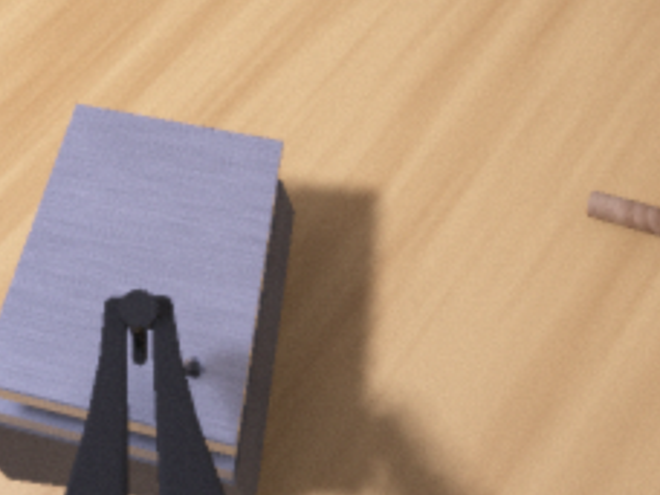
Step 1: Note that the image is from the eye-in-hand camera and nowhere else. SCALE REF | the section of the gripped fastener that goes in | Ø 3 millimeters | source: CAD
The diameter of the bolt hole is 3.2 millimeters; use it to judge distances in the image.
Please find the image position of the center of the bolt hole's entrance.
[194, 367]
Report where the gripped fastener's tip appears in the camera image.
[139, 358]
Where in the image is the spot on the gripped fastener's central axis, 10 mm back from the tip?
[139, 333]
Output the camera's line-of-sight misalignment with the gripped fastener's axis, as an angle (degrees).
24
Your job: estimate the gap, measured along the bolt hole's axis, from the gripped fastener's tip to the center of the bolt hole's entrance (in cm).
0.49
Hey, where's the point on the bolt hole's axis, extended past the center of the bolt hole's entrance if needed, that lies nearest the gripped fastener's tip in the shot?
[194, 356]
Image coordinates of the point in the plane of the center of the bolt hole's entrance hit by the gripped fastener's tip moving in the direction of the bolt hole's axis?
[140, 369]
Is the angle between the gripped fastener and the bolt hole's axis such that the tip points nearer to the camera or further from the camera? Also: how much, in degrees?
0 deg
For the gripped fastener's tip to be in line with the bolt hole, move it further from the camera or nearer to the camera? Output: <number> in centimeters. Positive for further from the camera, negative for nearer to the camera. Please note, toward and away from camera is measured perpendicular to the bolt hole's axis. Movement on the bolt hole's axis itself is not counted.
0.08
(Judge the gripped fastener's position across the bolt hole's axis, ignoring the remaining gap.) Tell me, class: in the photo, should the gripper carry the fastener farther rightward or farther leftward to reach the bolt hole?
It should carry it farther rightward.
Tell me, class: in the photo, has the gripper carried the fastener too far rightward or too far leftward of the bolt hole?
It has carried it too far leftward.
